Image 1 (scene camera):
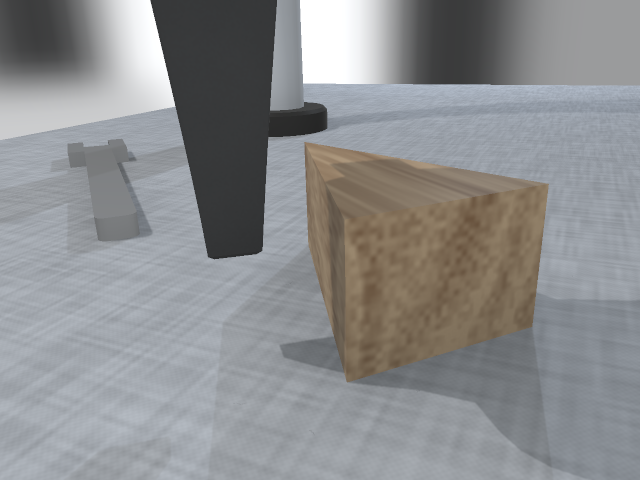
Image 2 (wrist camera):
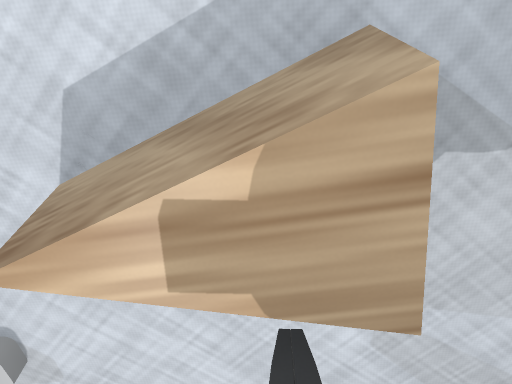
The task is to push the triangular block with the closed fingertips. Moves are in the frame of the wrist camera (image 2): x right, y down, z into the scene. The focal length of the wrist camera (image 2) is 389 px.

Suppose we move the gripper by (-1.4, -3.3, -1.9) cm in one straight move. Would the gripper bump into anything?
Yes

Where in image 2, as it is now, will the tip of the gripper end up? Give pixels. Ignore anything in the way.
(238, 236)
